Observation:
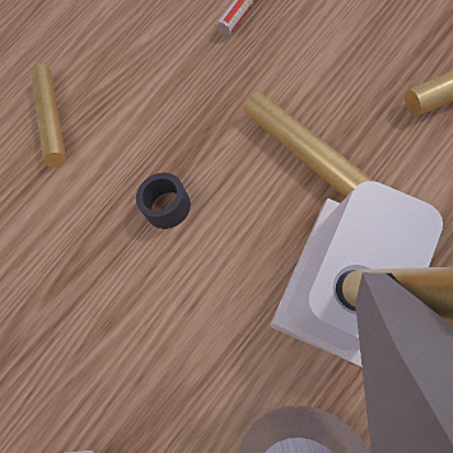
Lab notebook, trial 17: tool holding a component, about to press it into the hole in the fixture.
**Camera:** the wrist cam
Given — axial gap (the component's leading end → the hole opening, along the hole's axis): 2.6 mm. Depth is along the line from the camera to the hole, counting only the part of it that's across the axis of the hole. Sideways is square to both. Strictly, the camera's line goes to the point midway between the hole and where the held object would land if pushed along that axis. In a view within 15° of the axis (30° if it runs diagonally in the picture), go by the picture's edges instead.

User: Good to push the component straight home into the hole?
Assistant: Not yet. Tilt the component's rear end 10° toward the top of the picture and 6° further from the camera, pivoting on its tip. Then slide it straight in.
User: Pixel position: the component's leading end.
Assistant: [362, 288]
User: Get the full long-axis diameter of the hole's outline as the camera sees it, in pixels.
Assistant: 45
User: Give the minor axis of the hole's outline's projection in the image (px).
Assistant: 40
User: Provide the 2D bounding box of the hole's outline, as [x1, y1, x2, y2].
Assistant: [337, 268, 380, 311]
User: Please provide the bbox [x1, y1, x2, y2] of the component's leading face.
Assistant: [342, 269, 381, 308]
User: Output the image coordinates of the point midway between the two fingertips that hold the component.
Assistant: [413, 287]
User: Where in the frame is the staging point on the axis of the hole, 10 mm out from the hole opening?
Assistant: [370, 284]
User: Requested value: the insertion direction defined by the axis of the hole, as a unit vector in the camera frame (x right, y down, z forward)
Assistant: [0.03, 0.26, 0.96]
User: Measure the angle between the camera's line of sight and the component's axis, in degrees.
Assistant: 21
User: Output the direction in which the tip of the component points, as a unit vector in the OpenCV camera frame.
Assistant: [0.05, 0.06, 1.00]
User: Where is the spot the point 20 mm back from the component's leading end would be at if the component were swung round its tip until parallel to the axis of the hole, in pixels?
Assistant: [388, 277]
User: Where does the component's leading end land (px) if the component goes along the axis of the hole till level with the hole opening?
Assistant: [359, 290]
